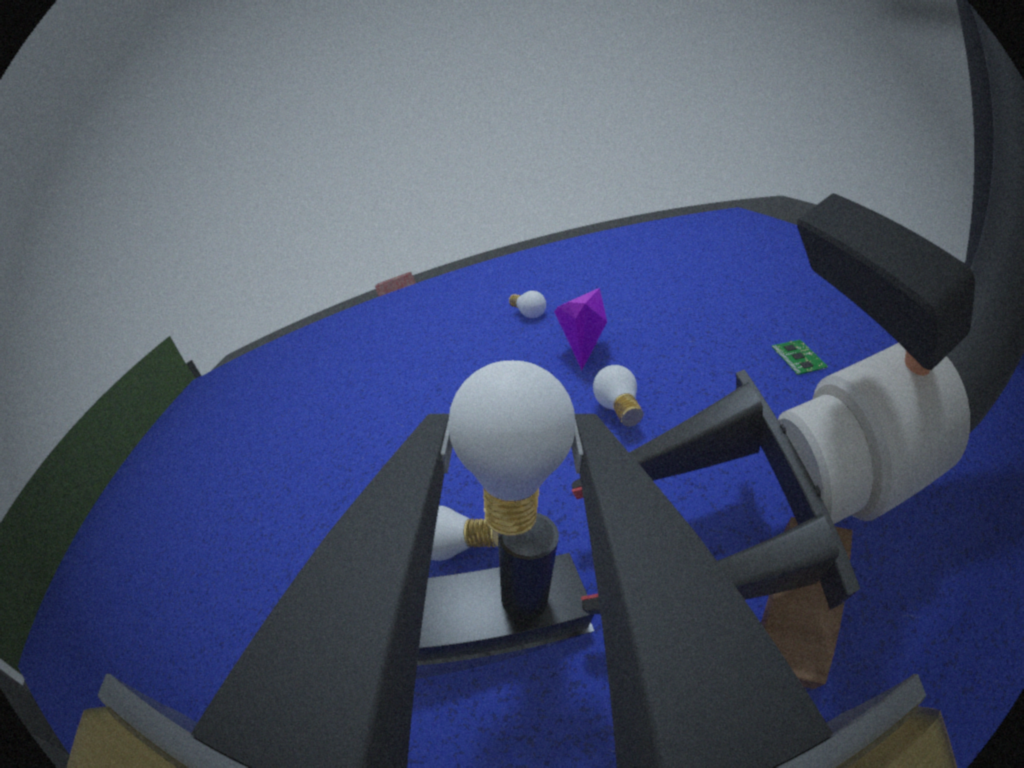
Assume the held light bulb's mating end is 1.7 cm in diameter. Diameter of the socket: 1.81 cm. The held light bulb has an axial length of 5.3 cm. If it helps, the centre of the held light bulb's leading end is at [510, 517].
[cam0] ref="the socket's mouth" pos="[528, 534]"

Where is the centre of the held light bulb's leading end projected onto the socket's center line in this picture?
[529, 515]
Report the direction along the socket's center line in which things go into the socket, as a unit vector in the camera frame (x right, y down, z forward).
[0.00, 0.86, 0.51]
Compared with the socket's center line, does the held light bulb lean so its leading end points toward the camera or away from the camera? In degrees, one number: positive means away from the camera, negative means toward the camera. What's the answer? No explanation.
-2
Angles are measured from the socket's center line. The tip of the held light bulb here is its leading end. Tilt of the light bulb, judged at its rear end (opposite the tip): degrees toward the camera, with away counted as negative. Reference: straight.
-2°
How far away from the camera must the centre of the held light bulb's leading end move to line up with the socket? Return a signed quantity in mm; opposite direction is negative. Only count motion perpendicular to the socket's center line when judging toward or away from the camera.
+1.1
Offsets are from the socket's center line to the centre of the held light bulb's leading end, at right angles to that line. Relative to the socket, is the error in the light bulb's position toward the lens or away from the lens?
Toward the lens
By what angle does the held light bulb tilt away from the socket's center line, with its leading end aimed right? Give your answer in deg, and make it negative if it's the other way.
-1
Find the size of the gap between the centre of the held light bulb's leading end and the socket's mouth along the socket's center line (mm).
10.8 mm
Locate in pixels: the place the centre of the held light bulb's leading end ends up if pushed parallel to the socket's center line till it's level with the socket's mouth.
[510, 536]
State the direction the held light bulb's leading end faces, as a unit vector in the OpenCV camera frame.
[-0.01, 0.88, 0.48]
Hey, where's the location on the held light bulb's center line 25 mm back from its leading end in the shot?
[511, 459]
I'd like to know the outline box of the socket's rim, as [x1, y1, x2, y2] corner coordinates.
[502, 514, 554, 555]
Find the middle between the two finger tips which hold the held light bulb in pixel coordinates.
[512, 421]
